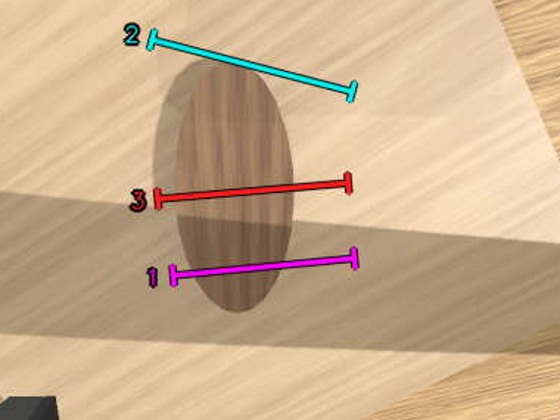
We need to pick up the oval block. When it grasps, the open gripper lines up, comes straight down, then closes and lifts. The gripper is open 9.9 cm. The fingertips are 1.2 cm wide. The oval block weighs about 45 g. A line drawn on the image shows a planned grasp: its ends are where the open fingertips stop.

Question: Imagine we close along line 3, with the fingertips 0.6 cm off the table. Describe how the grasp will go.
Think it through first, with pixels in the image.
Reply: Open fingertips: (157, 199) and (348, 183)
Way in: clear.
The fingers overlap it by 0.6 cm from their tips.
Width at the pads: 6.0 cm
Once gripped, the pads press on it head-on.
Weight: about 45 g
Center of mass: (234, 195), 0.2 cm horizontally from the middle of where it's gripped
The pads can hold that.
Answer: It's held firmly, and lifts cleanly.
